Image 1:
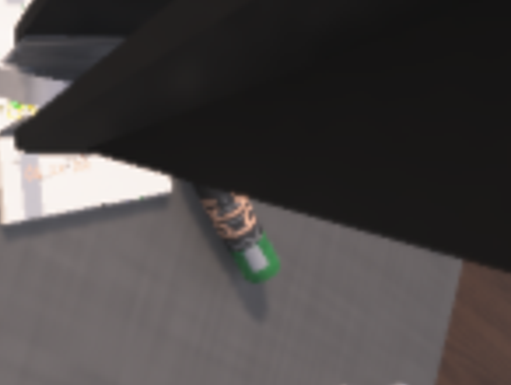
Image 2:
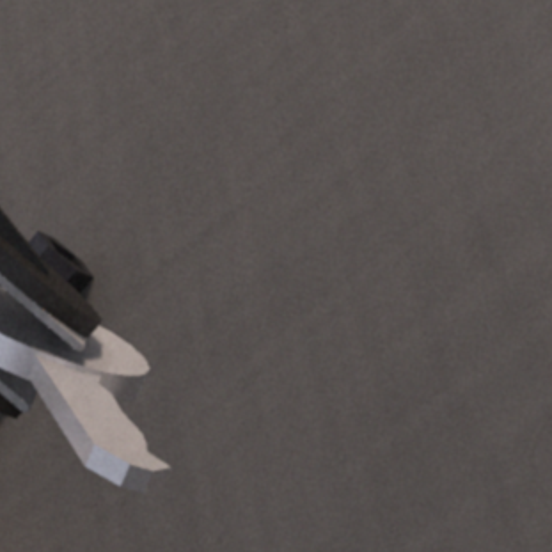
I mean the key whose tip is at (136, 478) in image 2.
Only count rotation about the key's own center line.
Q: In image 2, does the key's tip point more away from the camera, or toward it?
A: toward

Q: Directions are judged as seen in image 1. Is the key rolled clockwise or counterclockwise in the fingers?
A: clockwise
